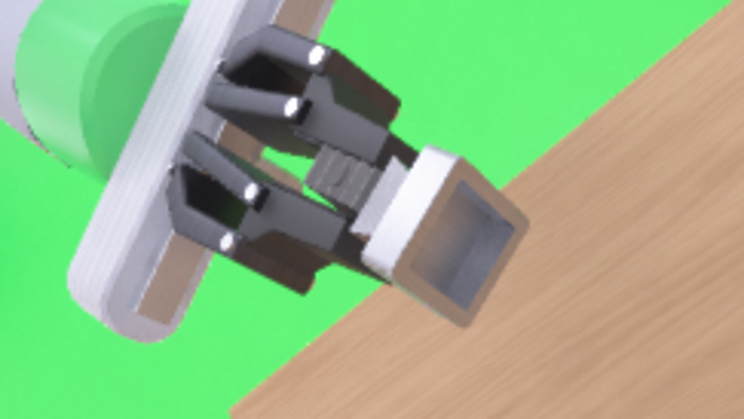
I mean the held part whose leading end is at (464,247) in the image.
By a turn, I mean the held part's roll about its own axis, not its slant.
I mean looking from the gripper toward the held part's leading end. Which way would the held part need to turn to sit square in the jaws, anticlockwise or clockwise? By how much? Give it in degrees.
clockwise, 4 deg
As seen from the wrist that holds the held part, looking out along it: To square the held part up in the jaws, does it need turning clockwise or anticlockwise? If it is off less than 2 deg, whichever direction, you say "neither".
clockwise
